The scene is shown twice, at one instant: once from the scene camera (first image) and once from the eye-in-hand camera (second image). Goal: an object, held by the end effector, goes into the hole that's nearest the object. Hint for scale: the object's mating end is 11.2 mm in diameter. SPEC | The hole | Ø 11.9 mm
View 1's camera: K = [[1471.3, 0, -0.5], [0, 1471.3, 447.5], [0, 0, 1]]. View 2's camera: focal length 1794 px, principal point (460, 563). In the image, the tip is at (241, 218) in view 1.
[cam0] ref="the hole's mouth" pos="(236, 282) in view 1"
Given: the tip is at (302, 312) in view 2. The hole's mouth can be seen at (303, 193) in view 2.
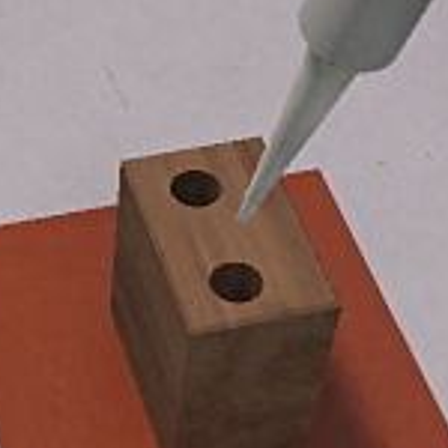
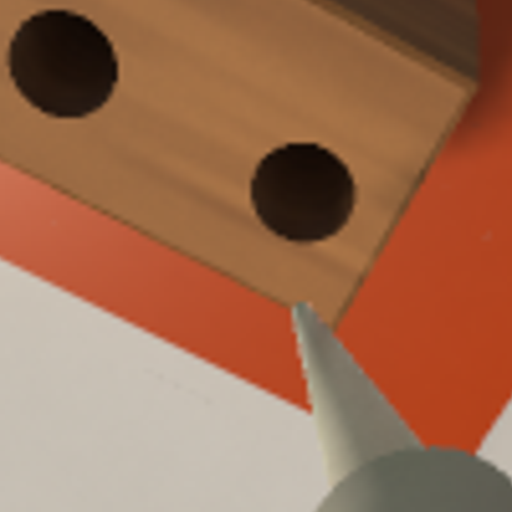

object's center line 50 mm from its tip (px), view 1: (337, 51)
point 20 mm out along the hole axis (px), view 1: (247, 218)
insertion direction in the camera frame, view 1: [0.02, 0.57, 0.82]
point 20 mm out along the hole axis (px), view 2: (288, 260)
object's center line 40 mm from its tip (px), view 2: (379, 473)
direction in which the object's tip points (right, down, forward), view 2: [-0.24, -0.46, 0.86]
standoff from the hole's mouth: 24 mm
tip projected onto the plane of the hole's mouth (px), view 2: (318, 227)
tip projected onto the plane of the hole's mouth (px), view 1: (228, 295)
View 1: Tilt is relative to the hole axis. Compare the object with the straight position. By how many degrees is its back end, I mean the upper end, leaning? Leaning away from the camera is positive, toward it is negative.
-5°
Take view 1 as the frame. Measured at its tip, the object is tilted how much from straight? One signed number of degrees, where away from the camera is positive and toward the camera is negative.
+5°
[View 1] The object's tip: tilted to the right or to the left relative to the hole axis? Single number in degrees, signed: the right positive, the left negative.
-13
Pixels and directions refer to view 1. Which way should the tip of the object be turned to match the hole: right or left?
Right
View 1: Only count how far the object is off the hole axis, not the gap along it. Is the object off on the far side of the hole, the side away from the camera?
No
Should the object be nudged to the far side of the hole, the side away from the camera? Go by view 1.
Yes
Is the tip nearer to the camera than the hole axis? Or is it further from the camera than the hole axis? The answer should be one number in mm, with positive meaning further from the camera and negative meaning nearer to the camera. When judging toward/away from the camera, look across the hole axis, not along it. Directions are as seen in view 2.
4
